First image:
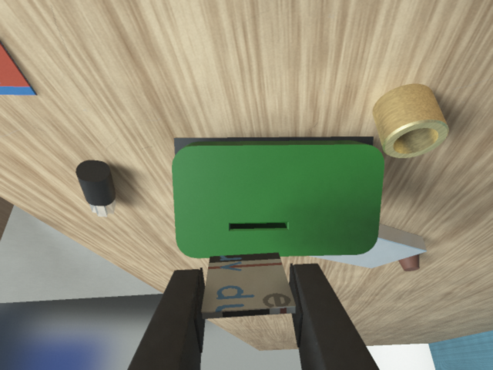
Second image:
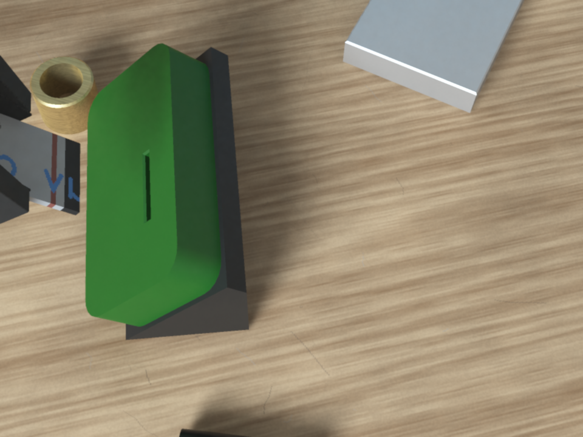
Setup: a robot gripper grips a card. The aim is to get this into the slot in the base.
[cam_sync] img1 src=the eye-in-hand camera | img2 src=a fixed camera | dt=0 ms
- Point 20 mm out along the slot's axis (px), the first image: [262, 245]
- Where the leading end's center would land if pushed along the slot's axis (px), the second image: [149, 202]
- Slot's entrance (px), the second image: [146, 185]
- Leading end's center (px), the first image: [244, 256]
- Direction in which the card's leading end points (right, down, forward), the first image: [-0.05, -0.21, 0.98]
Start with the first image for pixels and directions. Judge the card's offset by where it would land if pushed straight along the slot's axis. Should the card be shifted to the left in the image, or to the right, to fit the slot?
It should be shifted to the right.
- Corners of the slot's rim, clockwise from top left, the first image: [230, 224], [287, 223], [287, 228], [230, 229]
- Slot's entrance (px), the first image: [258, 226]
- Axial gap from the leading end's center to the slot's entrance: 25.7 mm
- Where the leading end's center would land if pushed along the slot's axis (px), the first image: [242, 229]
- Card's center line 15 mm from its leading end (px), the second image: [32, 163]
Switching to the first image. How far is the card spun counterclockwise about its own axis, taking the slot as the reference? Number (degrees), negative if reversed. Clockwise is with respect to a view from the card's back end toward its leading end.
2
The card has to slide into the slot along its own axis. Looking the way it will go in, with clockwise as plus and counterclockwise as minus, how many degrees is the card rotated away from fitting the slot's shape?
-2°
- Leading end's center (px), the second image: [78, 178]
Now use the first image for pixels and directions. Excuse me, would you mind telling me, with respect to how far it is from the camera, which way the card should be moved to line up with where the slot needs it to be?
Nearer the camera
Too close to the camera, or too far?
Too far.
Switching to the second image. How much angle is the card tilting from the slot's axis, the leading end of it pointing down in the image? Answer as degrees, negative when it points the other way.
0
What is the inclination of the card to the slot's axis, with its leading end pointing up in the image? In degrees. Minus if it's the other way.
0
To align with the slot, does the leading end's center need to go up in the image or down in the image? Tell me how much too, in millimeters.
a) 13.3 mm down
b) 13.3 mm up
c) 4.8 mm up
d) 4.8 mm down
c
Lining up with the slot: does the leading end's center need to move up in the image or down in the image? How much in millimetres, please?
Up, 4.8 mm
